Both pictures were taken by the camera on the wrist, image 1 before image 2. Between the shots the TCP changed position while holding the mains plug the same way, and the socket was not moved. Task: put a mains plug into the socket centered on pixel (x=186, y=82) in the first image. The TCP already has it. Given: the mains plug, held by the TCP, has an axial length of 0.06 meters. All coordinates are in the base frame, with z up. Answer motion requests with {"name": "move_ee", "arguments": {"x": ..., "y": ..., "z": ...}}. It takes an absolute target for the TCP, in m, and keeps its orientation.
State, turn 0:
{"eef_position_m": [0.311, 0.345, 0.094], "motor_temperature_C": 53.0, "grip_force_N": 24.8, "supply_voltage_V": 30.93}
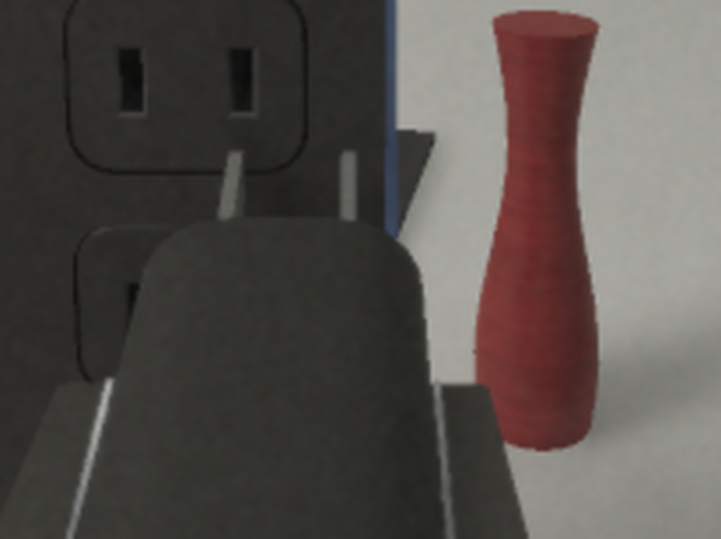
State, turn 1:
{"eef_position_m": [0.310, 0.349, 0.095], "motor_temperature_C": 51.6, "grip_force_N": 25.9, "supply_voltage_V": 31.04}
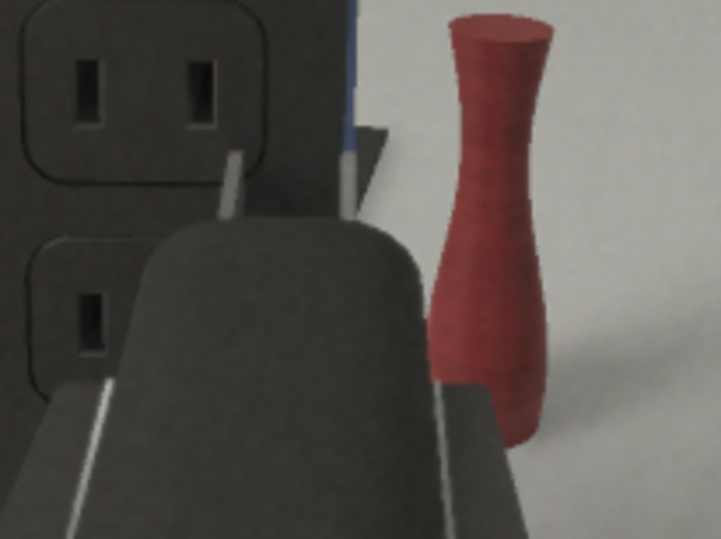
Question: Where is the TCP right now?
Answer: [0.310, 0.349, 0.095]
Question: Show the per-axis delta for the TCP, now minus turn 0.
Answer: [-0.001, 0.004, 0.001]
